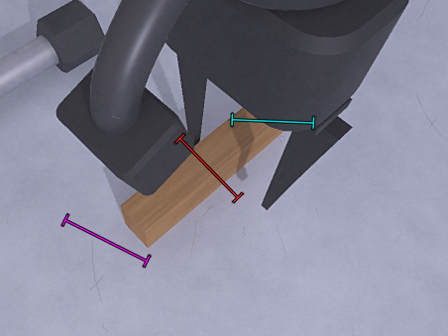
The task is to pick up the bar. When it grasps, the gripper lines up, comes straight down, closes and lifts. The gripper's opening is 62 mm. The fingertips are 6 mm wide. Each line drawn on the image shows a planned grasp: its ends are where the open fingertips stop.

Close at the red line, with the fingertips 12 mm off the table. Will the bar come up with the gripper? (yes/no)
yes
